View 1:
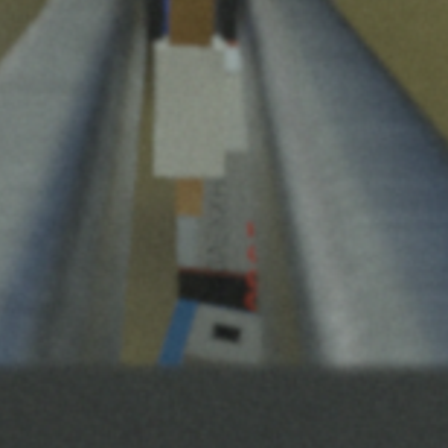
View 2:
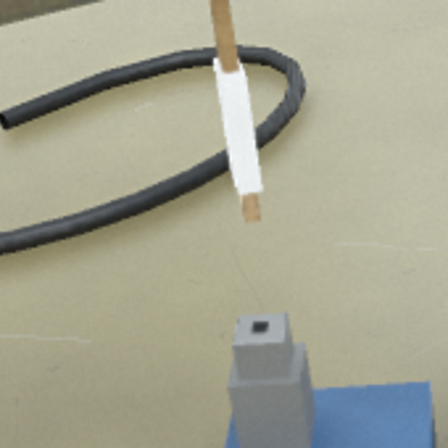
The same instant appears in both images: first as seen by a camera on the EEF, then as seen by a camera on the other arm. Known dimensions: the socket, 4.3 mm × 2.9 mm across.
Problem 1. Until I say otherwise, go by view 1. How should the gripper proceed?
Turn the held part 14° clockwise, as seen from its rear end. Move the held part 5.7 mm to the right and 2.4 mm toward the viewer. Then push it straight in.
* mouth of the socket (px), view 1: [226, 333]
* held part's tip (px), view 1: [188, 210]
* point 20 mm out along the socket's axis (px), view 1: [227, 211]
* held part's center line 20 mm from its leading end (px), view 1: [190, 83]
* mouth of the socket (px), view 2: [260, 327]
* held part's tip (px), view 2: [252, 218]
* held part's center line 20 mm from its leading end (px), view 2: [235, 104]
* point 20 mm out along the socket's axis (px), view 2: [241, 223]
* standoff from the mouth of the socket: 18.2 mm
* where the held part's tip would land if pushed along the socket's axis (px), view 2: [268, 310]
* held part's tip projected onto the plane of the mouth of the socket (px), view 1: [188, 319]
